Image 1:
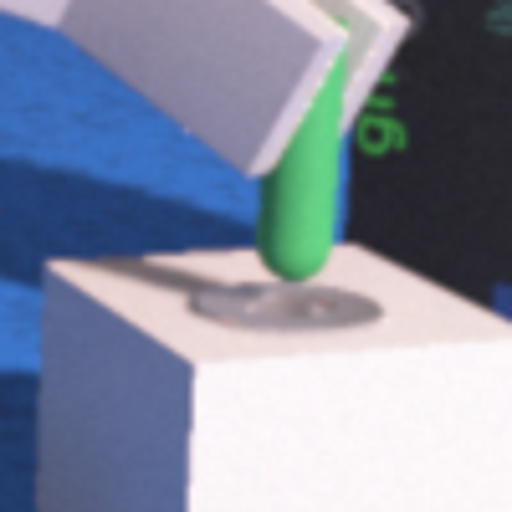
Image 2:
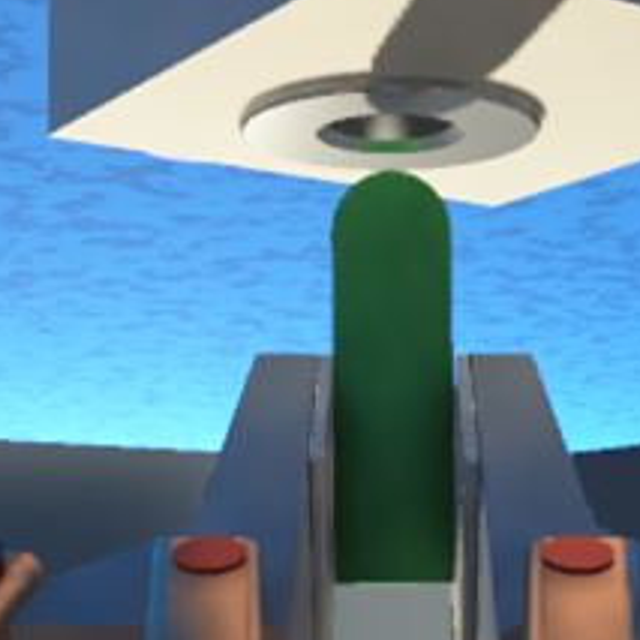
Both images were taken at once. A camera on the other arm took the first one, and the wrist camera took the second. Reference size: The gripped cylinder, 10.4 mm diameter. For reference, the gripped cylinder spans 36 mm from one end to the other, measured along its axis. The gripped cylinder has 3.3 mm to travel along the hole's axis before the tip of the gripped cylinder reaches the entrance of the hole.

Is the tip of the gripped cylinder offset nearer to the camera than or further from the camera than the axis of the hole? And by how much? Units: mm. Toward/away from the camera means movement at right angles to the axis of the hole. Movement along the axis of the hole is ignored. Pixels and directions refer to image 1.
Nearer, 0.1 mm
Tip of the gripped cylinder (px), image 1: (291, 280)
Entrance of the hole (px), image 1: (289, 304)
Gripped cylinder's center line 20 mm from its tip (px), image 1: (301, 135)
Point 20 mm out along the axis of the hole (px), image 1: (297, 159)
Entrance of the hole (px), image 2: (390, 134)
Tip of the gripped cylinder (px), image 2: (390, 173)
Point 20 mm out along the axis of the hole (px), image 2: (391, 364)
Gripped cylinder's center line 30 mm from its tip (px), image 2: (394, 518)
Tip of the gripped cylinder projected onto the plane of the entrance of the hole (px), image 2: (390, 135)
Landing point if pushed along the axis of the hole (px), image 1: (290, 304)
